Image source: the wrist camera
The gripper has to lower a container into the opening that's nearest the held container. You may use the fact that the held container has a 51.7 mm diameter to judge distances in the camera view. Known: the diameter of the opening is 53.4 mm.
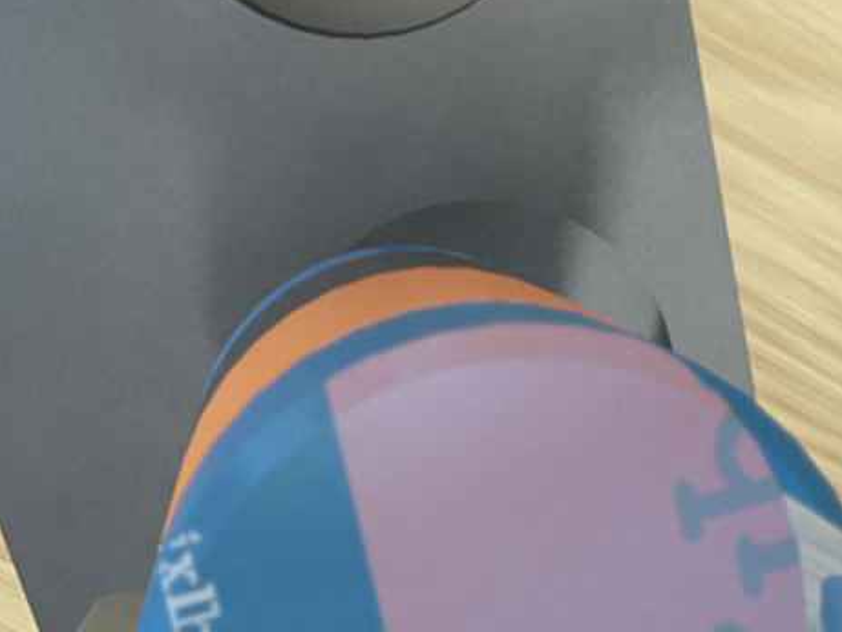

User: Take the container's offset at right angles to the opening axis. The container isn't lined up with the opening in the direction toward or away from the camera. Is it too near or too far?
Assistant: Too far
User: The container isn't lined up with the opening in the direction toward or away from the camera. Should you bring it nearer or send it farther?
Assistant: Nearer
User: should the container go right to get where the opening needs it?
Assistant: yes
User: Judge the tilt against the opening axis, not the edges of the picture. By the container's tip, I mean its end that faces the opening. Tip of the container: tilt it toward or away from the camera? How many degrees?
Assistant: Toward, 19°
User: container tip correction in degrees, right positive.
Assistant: 9
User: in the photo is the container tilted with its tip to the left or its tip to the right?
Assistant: left
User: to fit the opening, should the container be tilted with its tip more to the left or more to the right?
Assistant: right
